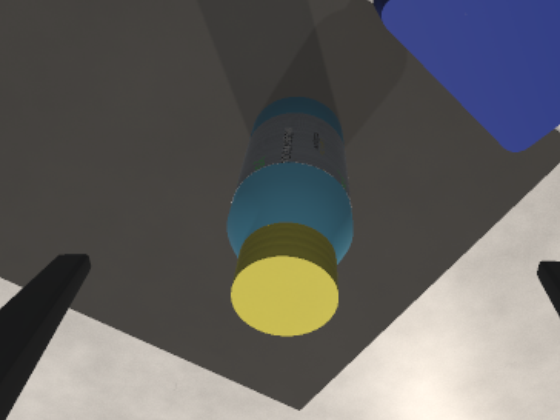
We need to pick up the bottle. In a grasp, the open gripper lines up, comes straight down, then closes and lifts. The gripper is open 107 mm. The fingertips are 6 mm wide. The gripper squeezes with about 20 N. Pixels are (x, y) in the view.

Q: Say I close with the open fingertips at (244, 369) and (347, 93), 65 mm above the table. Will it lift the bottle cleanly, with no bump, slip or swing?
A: Yes
